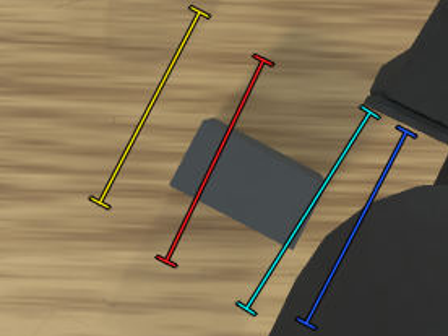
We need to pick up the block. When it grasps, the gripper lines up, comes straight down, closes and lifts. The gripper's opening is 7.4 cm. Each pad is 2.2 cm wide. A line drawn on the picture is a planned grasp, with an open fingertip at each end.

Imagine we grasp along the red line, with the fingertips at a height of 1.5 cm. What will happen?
It's held firmly, and lifts cleanly.
